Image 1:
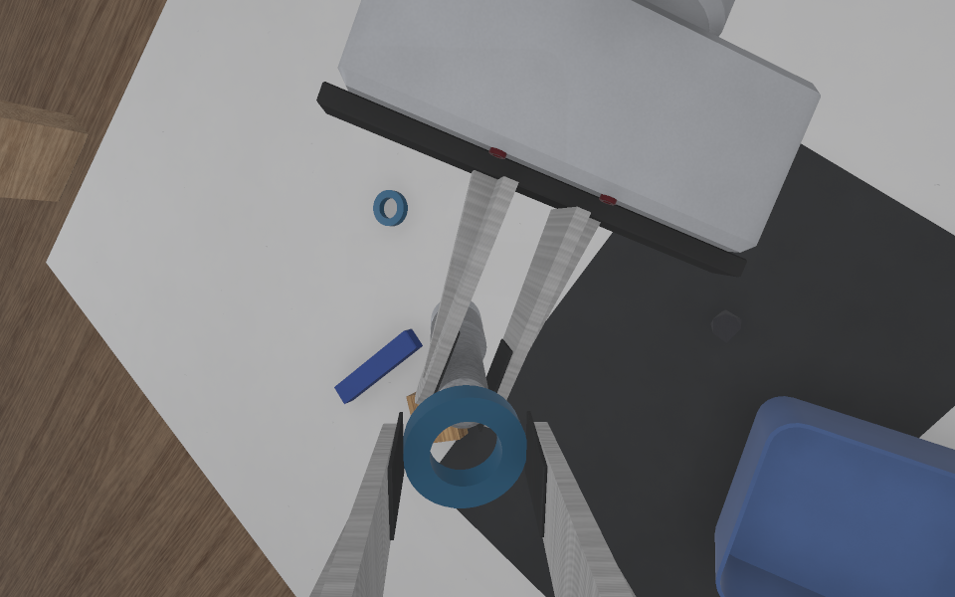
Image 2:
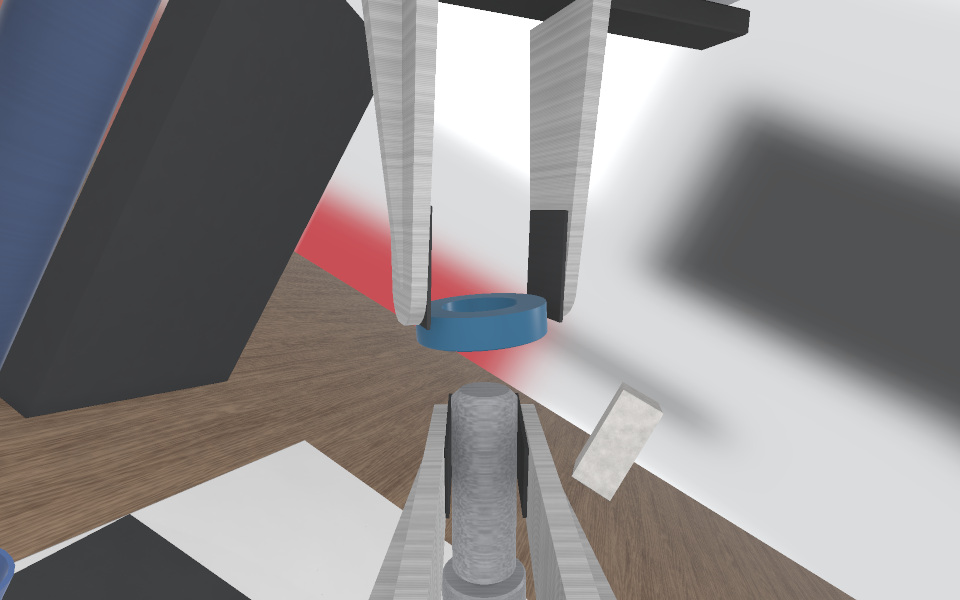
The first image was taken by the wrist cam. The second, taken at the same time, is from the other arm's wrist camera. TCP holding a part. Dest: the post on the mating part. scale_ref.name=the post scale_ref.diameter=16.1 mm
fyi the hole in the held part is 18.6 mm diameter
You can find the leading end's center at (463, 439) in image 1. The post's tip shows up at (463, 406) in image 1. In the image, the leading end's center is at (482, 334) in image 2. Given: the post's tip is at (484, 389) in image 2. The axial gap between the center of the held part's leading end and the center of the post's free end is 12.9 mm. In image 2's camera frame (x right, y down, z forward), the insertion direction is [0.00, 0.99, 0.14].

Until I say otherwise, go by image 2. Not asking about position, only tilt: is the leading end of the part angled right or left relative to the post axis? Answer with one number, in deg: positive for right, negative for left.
4

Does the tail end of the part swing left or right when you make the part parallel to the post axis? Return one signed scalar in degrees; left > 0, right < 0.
-4

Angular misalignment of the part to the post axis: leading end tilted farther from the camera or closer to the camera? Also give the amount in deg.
2 degrees farther

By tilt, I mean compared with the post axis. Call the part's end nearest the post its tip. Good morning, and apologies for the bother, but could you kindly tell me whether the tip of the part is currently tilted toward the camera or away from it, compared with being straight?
Away

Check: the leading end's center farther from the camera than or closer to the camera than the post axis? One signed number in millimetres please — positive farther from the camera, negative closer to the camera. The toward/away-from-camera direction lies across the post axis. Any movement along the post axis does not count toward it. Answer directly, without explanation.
3.0

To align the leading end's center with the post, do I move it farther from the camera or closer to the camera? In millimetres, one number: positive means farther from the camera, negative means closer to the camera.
-3.0
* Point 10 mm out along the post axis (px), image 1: (464, 424)
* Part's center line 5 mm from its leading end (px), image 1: (465, 449)
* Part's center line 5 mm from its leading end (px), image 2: (480, 314)
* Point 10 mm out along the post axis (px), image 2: (484, 348)
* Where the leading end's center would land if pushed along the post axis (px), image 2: (482, 385)
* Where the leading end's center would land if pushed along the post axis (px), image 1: (461, 416)

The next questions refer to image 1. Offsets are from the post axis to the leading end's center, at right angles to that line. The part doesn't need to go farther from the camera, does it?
No, it doesn't.

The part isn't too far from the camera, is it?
Yes, it is.
